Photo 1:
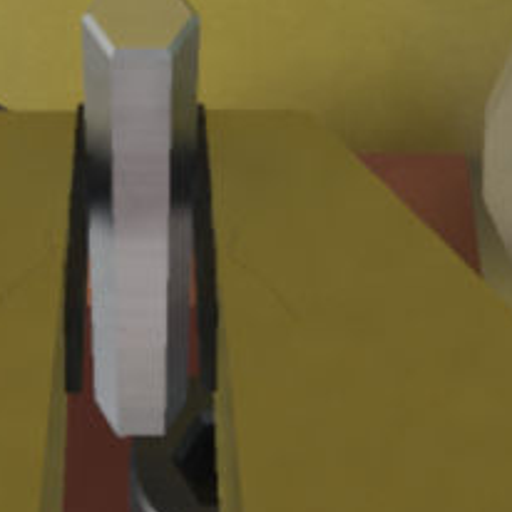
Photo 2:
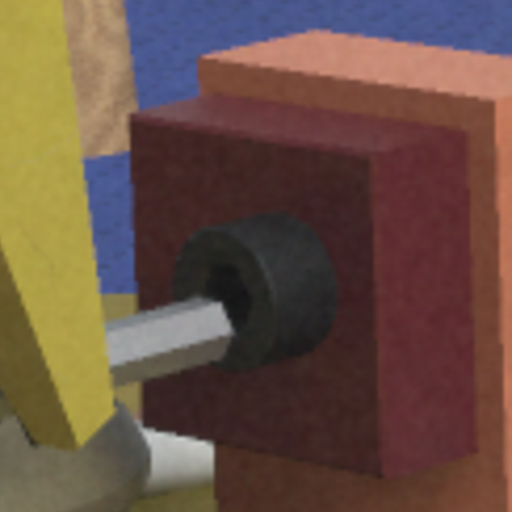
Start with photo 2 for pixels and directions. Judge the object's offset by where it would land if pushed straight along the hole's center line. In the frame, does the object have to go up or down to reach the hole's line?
It has to go up in the frame.
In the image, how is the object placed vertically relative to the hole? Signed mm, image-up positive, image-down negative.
-2 mm
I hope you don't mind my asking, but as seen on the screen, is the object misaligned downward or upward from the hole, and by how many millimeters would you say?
Downward, 2 mm
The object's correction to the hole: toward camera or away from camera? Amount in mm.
Away from camera, 5 mm.
